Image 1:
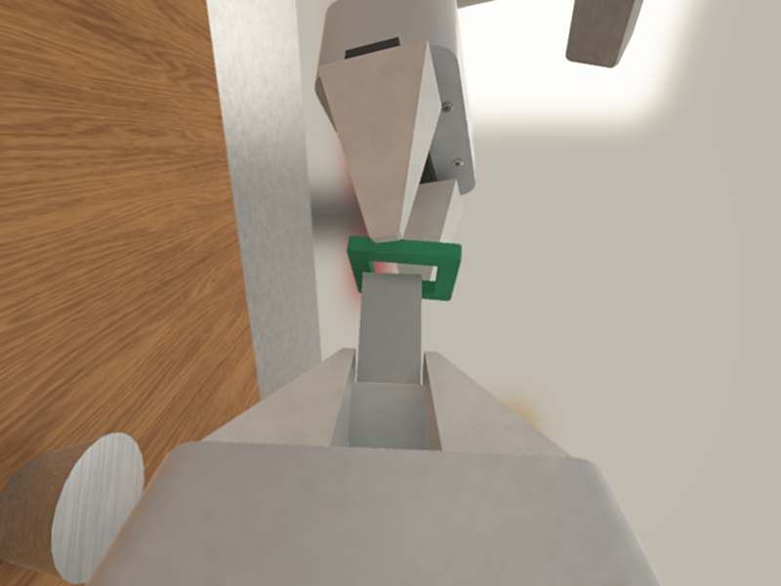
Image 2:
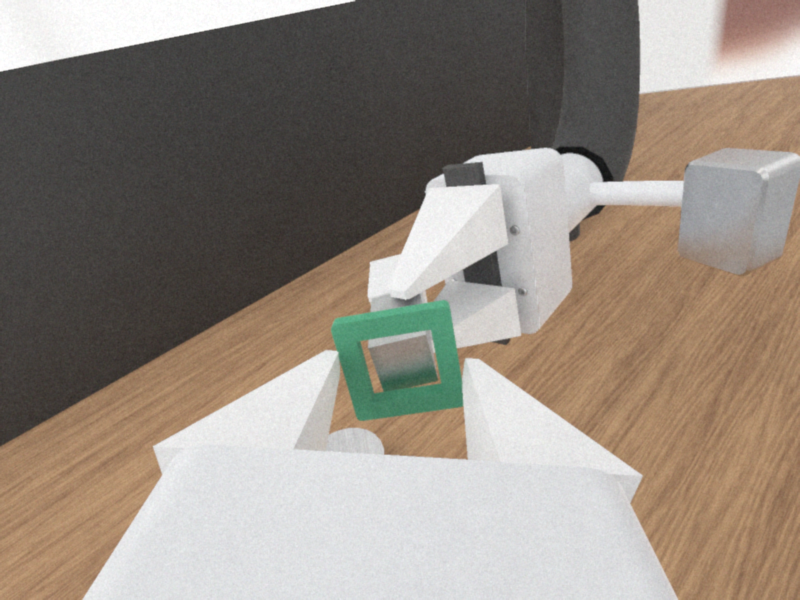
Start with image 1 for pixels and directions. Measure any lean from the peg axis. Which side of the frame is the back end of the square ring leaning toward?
Right
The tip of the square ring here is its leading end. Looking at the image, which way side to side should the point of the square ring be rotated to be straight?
Right
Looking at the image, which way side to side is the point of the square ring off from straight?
Left
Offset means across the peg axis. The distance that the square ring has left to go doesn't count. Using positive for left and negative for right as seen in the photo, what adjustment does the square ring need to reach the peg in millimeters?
+4.7 mm
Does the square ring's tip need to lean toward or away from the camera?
It needs to lean away from the camera.
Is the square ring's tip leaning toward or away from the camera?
It's leaning toward the camera.
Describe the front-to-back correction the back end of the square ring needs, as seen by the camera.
Leaning toward the camera
